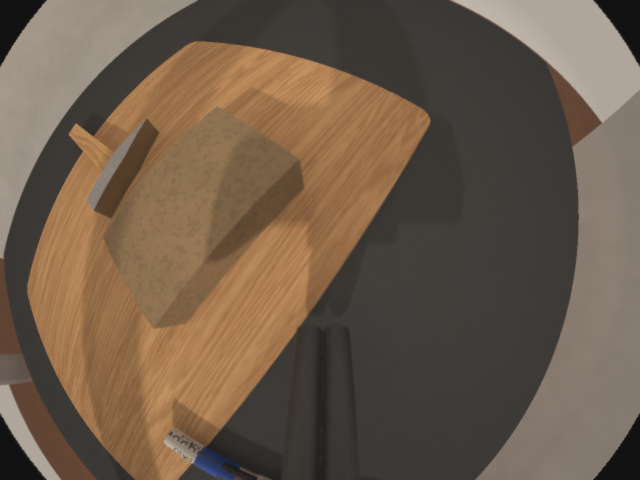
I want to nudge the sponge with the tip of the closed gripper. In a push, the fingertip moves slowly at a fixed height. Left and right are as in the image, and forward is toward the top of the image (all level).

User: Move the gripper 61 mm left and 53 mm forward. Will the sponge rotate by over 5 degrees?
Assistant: No.

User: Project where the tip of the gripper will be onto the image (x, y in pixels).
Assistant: (202, 223)

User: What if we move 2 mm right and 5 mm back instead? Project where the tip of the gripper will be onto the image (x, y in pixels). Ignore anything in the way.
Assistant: (328, 349)

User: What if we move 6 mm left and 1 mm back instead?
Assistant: (308, 339)
